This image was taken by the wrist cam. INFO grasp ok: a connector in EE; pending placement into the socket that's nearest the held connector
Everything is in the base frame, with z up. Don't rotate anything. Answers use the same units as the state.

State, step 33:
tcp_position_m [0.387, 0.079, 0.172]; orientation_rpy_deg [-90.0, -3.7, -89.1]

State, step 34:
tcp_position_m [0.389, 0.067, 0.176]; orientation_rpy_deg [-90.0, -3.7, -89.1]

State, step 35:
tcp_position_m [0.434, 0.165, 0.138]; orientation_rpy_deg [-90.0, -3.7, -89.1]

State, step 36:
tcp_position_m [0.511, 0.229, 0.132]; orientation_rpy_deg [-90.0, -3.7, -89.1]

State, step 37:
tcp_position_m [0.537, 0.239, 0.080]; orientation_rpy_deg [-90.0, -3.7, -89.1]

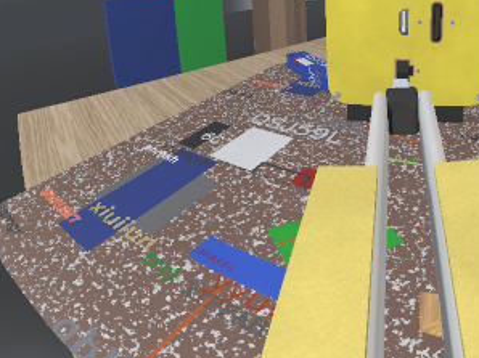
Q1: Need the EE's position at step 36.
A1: [0.511, 0.229, 0.132]
